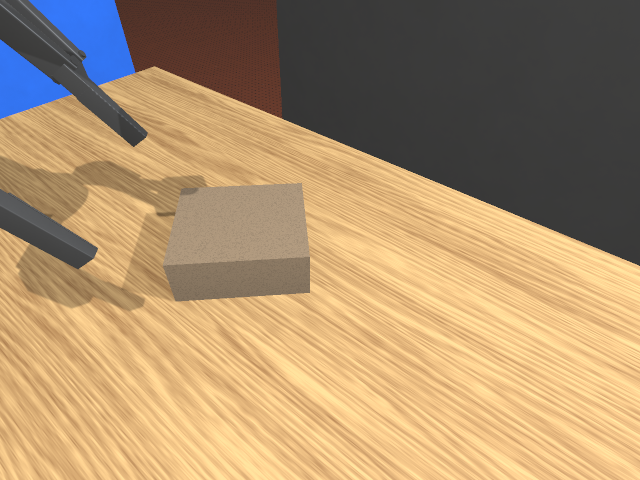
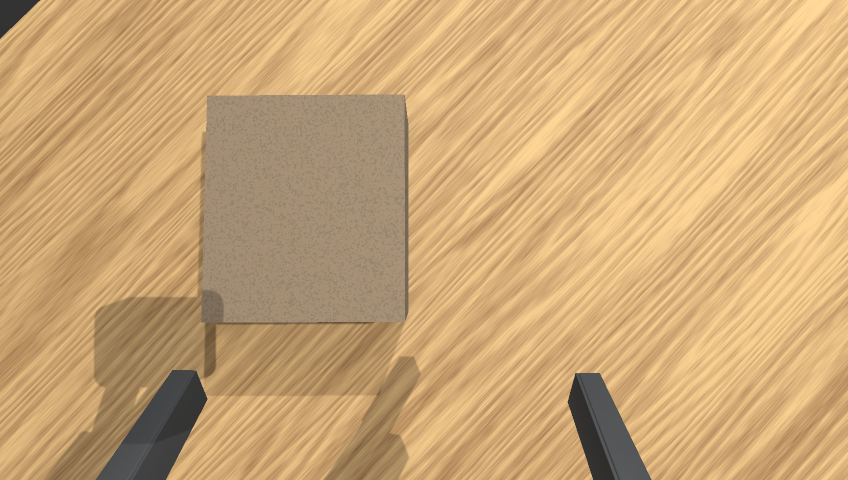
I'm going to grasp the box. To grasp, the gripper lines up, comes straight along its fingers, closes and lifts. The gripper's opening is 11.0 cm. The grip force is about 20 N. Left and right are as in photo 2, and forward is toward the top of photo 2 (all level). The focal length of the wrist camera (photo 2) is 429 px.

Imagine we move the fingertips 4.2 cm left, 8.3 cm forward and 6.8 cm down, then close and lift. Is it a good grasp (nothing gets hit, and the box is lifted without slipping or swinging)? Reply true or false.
true
